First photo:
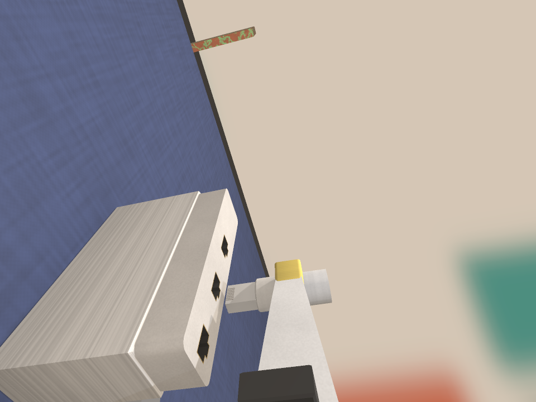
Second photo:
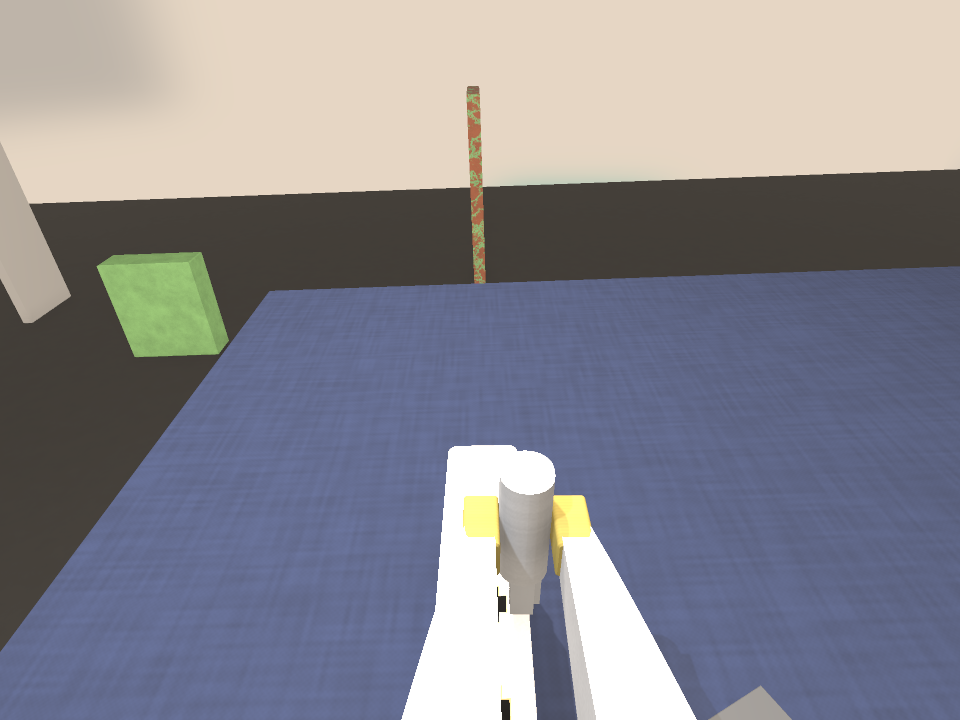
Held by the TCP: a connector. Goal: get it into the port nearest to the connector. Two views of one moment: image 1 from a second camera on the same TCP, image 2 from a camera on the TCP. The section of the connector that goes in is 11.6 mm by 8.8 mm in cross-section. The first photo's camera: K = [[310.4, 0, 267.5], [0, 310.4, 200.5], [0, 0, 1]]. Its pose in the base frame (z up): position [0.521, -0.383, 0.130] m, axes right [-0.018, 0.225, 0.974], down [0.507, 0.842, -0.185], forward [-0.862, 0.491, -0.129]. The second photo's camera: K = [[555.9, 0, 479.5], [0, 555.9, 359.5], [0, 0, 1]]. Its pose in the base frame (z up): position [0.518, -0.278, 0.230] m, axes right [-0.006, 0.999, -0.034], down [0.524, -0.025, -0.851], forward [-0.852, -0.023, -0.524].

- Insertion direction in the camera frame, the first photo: [-0.97, 0.18, 0.13]
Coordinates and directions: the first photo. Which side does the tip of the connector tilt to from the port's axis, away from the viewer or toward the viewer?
Toward
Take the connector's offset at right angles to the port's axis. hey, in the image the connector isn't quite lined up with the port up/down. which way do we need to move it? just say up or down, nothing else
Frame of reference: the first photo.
up
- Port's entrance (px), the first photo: (215, 286)
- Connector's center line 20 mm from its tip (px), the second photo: (522, 551)
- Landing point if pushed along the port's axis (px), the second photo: (520, 603)
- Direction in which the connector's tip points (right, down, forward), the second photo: [0.00, 0.86, 0.51]
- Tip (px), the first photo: (227, 299)
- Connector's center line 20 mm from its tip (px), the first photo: (267, 293)
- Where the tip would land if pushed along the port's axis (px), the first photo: (222, 300)
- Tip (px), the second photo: (520, 597)
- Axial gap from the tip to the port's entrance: 3.0 mm
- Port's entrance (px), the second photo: (487, 604)
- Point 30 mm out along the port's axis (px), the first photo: (277, 276)
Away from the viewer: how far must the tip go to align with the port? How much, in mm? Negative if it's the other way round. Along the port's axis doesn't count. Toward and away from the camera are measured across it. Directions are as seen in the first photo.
-7.0
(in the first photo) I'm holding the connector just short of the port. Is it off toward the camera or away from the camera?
It's off away from the camera.
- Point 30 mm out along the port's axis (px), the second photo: (484, 535)
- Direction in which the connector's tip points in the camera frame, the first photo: [-0.98, 0.17, 0.10]
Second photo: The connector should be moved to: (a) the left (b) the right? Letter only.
a
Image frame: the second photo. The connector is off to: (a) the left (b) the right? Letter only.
b
